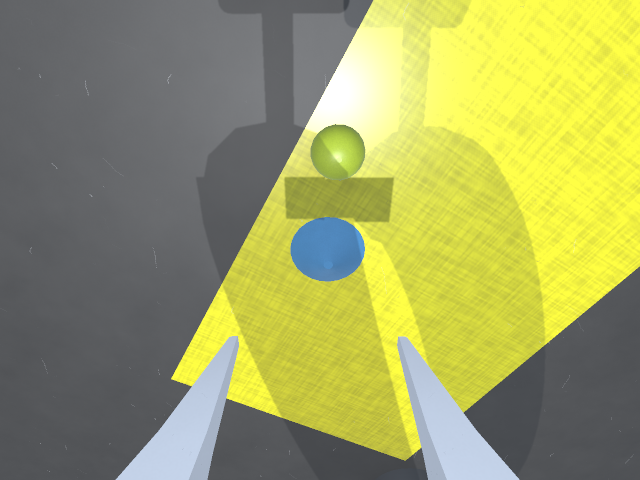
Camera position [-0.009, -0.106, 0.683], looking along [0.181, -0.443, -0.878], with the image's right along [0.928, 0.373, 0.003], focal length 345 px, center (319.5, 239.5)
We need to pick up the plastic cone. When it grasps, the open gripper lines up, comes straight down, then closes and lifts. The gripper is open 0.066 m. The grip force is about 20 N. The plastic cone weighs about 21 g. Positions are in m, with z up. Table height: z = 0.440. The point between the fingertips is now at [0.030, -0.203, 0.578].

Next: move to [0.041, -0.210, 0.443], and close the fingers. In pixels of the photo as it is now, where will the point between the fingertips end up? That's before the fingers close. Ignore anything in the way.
[328, 222]

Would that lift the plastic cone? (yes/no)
no

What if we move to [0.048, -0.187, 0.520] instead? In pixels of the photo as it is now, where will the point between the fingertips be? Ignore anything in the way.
[360, 252]

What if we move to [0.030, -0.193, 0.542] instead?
[325, 273]
